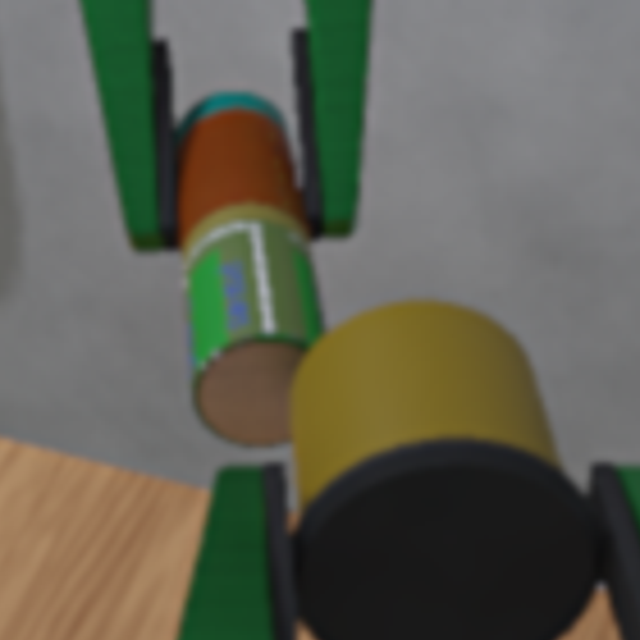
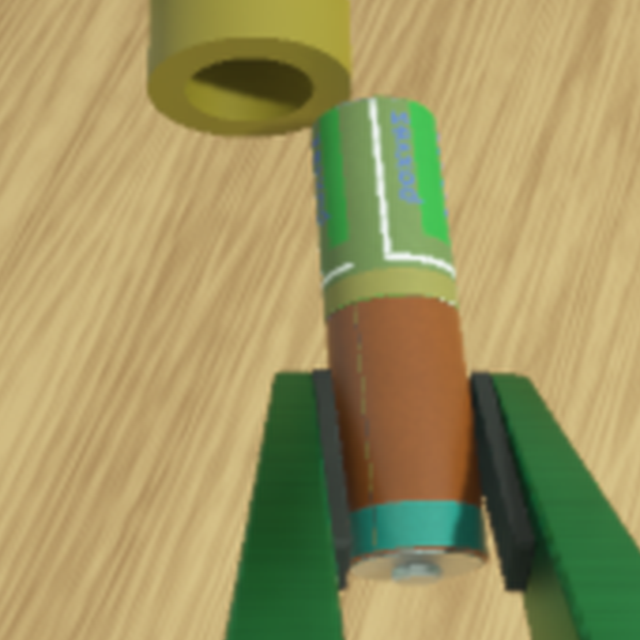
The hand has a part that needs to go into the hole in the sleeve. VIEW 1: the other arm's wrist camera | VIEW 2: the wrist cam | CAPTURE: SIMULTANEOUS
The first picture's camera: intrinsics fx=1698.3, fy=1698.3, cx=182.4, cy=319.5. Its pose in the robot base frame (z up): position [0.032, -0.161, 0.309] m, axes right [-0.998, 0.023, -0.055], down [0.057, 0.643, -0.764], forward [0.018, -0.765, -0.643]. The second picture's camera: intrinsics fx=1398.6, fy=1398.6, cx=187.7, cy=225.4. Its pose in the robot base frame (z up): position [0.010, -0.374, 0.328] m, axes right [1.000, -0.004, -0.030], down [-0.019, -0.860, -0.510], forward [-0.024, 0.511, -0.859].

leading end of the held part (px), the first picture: (264, 394)
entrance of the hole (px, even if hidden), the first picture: (413, 403)
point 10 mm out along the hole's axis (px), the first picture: (402, 345)
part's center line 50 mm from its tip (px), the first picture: (232, 141)
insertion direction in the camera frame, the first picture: [0.00, 0.55, -0.84]
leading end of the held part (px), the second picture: (372, 127)
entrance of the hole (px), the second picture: (249, 90)
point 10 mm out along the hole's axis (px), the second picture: (249, 169)
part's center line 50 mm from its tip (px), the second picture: (416, 567)
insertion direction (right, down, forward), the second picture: [0.01, -0.92, 0.40]
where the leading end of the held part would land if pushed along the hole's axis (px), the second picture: (371, 95)
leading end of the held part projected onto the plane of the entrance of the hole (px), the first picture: (266, 419)
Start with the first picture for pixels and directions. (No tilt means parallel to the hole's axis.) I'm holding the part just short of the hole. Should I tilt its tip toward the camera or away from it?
Toward the camera.
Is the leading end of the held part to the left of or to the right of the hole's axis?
left
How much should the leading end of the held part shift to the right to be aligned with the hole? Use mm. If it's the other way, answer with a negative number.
14.1
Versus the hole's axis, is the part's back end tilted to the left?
yes
